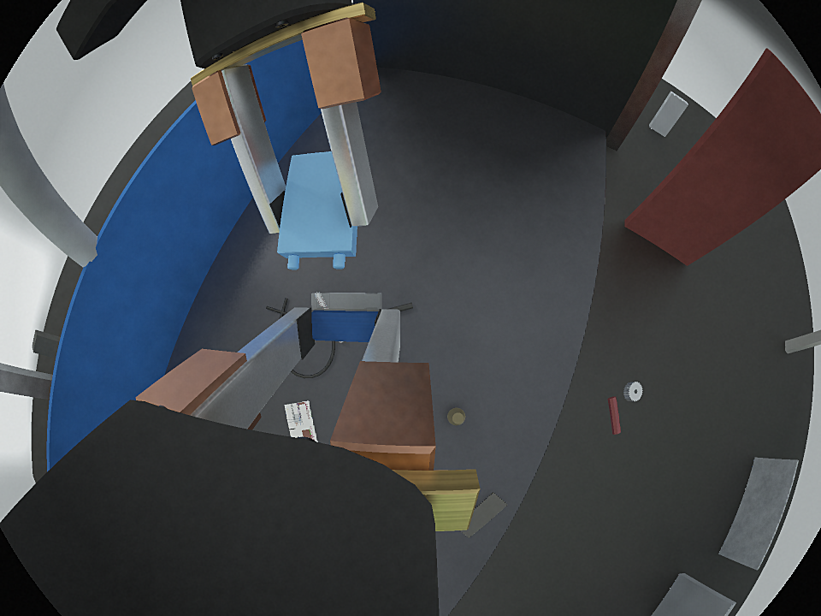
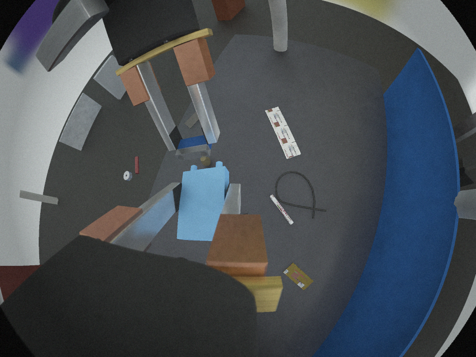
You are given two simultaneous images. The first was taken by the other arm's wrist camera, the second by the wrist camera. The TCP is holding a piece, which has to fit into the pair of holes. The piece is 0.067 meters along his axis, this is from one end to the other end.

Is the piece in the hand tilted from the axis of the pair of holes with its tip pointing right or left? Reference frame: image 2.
Left
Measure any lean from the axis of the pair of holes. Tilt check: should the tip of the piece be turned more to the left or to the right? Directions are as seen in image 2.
right
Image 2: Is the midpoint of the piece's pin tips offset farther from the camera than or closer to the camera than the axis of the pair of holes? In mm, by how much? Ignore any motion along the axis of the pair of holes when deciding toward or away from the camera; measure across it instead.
8.1 mm closer
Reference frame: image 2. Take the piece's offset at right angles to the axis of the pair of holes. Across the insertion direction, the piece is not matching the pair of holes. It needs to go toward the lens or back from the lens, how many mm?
Back from the lens, 8.1 mm.
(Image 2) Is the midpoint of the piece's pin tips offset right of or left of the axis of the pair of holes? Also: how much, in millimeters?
15.3 mm right
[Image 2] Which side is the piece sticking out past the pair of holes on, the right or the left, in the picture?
right
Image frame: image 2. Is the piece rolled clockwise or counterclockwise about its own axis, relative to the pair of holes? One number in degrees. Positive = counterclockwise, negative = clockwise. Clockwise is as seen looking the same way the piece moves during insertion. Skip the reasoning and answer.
+1.3
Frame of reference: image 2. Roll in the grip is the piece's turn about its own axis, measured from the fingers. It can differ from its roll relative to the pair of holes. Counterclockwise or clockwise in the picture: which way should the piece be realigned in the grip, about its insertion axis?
clockwise
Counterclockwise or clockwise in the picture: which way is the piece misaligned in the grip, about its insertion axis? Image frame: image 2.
counterclockwise
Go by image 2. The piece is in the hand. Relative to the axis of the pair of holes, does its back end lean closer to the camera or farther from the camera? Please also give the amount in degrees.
8.3 degrees farther
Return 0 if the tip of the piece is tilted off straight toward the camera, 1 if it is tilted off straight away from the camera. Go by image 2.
0
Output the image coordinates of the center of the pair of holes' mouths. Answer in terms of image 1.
(346, 293)
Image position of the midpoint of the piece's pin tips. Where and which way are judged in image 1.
(315, 268)
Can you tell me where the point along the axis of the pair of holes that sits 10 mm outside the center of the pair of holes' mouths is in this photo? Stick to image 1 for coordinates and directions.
(346, 273)
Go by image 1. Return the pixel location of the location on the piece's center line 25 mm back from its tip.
(318, 222)
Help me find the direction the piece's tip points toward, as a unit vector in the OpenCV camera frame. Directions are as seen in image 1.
[-0.01, 1.00, -0.07]
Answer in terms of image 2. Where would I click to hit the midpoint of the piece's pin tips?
(206, 164)
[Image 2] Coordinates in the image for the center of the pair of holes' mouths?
(191, 155)
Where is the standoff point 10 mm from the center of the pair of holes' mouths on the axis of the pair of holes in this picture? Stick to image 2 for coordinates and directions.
(189, 163)
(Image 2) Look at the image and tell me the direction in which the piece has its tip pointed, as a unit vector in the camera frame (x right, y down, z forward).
[-0.01, -0.92, 0.40]
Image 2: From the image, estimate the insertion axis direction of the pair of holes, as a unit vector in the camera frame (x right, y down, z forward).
[0.04, -0.83, 0.55]
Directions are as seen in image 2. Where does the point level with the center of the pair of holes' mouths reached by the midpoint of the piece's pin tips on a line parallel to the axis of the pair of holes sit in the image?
(208, 154)
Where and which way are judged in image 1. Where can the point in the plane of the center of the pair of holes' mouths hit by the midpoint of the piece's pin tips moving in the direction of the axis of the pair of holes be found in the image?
(315, 292)
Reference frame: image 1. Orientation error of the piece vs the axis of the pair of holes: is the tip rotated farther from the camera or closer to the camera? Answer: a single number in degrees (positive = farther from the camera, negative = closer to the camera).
-9.7
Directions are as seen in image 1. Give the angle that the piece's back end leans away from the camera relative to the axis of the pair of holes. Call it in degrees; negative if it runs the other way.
+9.7
